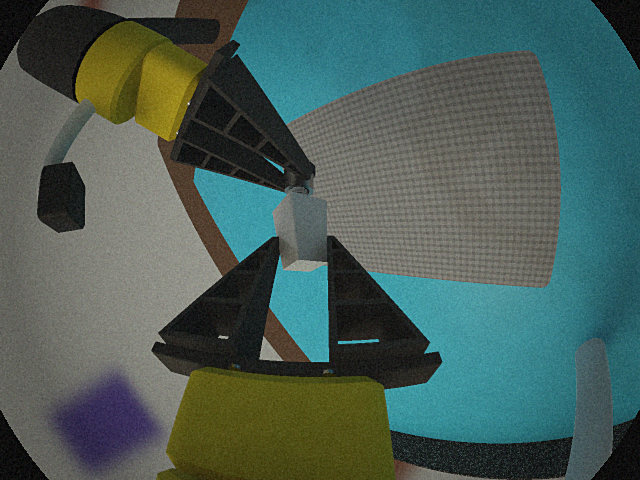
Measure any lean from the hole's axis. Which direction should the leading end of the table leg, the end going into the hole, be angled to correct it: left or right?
right
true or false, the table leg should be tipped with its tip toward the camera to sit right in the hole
true
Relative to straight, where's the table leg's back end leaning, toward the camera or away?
It's leaning toward the camera.
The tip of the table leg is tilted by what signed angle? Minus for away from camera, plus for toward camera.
-7°
